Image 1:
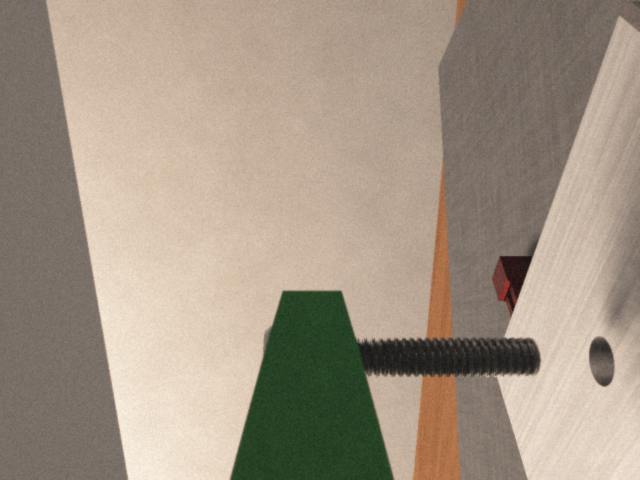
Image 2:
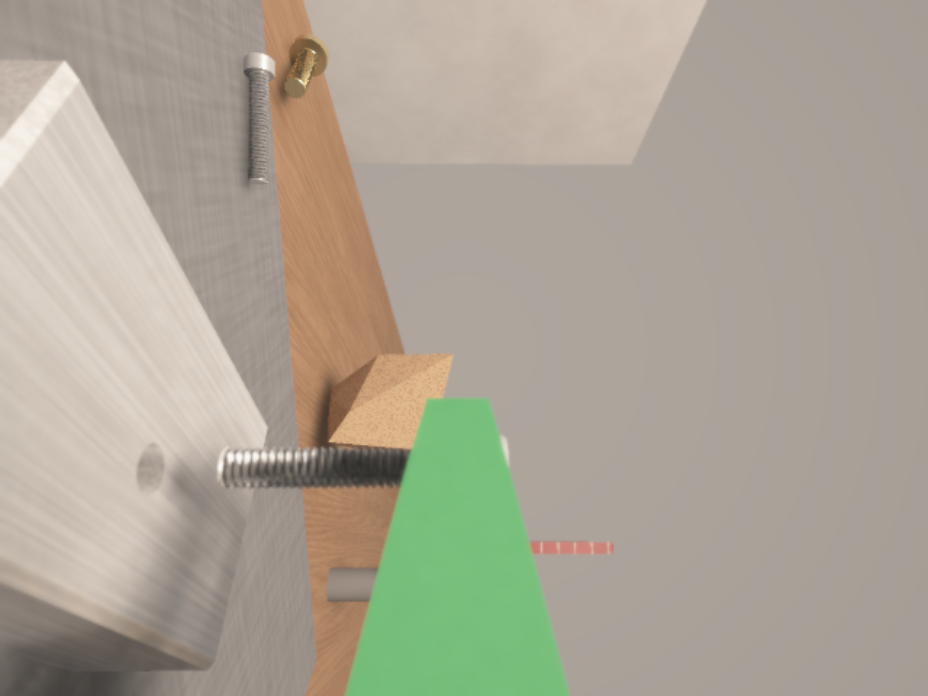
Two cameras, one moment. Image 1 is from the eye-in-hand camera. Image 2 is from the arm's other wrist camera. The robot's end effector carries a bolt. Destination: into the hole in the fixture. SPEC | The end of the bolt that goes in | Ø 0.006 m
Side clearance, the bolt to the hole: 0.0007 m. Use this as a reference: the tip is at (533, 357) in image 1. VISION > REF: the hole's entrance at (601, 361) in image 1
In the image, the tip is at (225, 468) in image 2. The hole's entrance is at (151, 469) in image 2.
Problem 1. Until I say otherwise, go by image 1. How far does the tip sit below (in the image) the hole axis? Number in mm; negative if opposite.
-1
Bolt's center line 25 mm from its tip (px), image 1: (367, 357)
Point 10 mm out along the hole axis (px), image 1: (535, 361)
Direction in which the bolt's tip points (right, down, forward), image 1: [1.00, 0.00, 0.01]
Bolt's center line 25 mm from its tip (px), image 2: (400, 467)
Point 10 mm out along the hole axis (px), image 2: (221, 469)
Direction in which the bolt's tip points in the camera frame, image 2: [-1.00, 0.00, -0.01]
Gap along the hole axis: 10 mm
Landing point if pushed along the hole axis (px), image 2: (153, 467)
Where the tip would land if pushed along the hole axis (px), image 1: (600, 356)

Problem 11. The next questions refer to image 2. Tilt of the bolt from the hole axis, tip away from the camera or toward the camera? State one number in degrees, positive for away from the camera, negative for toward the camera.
0
